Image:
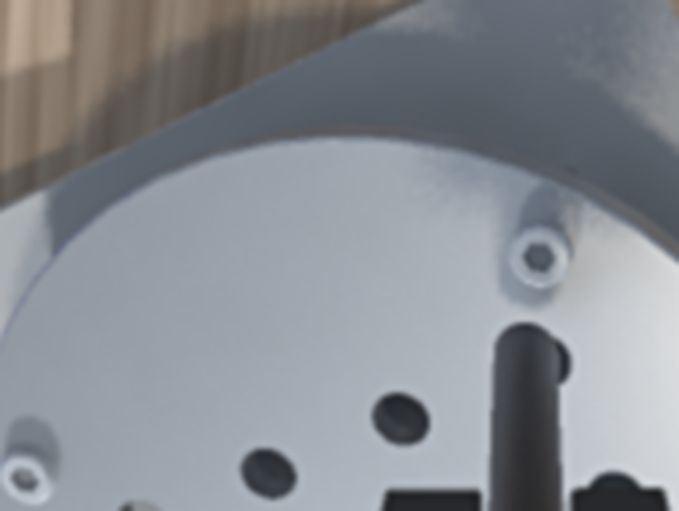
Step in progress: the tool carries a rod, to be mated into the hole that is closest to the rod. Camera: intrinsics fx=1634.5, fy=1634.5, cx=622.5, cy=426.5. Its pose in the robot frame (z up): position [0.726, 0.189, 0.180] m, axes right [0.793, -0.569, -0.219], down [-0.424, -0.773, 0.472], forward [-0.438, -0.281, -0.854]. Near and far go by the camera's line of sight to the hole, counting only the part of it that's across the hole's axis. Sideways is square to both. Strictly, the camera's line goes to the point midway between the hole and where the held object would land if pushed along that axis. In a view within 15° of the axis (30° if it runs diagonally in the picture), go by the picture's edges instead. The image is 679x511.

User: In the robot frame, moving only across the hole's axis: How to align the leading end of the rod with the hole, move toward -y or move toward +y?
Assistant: -y
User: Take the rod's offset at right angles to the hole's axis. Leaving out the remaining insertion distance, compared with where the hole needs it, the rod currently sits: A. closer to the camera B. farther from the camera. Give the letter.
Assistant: A
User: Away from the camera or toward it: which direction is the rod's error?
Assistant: Toward the camera.
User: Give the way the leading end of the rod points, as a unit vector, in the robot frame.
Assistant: [-0.24, 0.13, -0.96]
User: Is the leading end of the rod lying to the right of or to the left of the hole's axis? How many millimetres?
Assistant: 2 mm left
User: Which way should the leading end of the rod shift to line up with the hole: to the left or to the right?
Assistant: Right
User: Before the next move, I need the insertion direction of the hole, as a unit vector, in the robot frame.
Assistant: [-0.10, 0.01, -1.00]
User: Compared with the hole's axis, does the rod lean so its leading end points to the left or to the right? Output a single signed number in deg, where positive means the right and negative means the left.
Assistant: -10
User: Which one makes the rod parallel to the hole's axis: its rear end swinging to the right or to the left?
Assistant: Left
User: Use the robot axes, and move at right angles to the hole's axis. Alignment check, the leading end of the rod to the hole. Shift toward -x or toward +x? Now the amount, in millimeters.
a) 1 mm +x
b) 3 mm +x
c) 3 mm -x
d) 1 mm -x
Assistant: c
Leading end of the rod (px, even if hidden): (525, 347)
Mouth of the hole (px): (541, 361)
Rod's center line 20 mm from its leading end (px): (525, 434)
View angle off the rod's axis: 24°
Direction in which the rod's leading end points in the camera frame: [-0.06, -0.45, 0.89]
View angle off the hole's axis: 26°
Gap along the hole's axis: 9 mm
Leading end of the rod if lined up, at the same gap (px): (526, 397)
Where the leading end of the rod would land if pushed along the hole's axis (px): (541, 314)
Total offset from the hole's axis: 6 mm
